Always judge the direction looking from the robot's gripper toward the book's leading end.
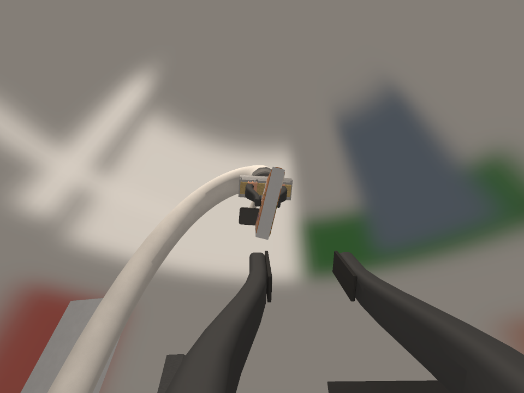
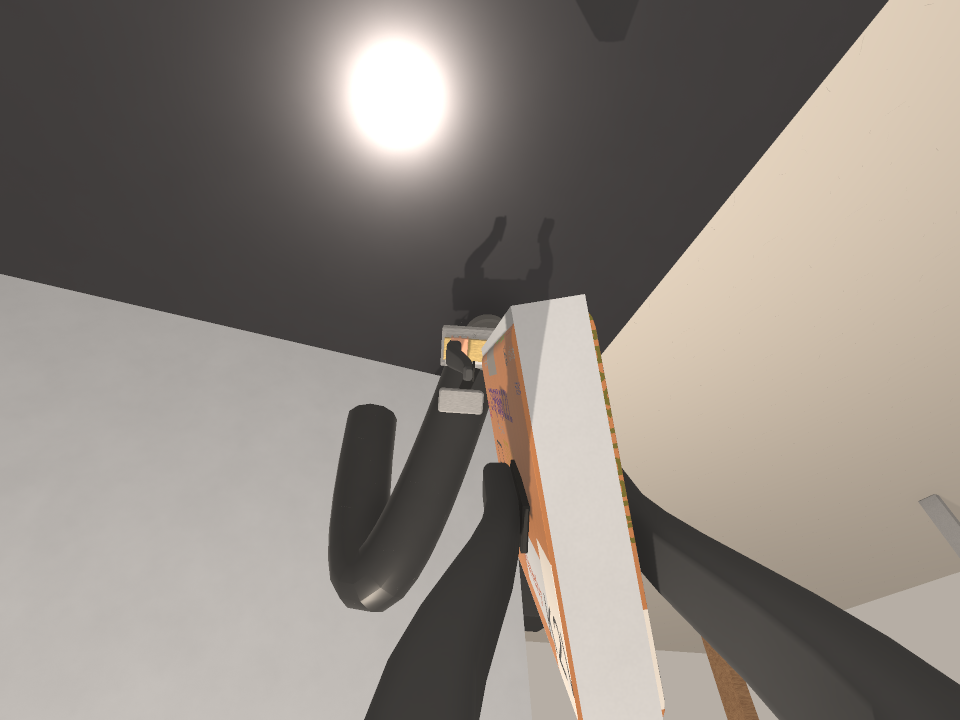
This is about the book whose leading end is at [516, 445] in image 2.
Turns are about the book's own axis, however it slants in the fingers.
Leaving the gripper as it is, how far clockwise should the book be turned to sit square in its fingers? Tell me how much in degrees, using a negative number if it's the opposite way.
10
